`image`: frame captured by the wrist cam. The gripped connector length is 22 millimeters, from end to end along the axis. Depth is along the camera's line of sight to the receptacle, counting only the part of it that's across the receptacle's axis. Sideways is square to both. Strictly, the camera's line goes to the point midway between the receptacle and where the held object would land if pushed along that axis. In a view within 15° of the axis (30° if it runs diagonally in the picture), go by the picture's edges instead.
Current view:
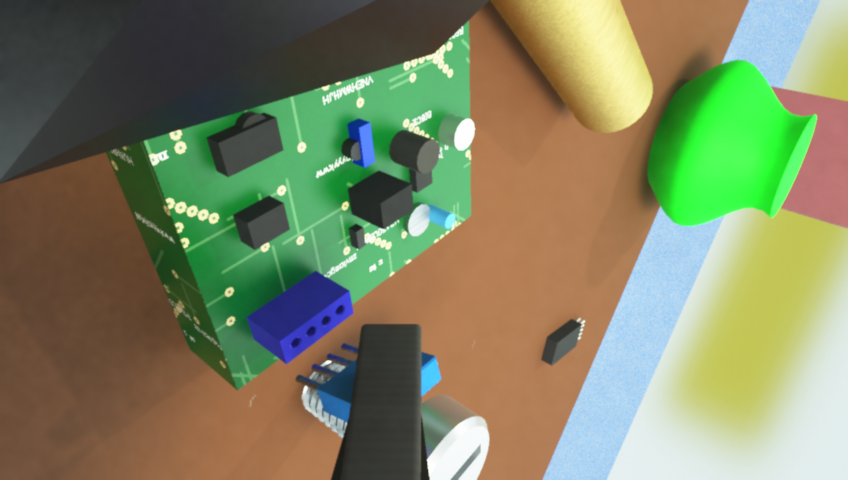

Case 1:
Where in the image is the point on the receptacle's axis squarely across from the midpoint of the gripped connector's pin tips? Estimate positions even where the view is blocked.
[332, 335]
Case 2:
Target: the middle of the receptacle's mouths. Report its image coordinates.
[318, 326]
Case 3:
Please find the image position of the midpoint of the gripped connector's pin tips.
[322, 362]
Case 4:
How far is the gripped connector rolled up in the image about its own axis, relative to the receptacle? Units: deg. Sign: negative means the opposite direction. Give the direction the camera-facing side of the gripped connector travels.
+5
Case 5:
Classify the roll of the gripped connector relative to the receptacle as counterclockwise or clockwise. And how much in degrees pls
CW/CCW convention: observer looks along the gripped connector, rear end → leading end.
5° clockwise
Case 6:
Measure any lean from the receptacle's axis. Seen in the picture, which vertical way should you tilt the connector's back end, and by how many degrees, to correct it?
Down, 10°
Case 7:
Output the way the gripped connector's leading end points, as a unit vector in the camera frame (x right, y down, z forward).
[-0.73, -0.09, 0.68]
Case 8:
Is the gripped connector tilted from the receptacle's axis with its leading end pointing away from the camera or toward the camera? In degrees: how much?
14° away
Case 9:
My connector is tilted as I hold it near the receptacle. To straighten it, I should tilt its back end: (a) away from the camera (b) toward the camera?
a
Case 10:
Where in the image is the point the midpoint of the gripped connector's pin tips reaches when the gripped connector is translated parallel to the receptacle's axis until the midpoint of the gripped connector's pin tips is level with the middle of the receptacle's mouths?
[309, 352]
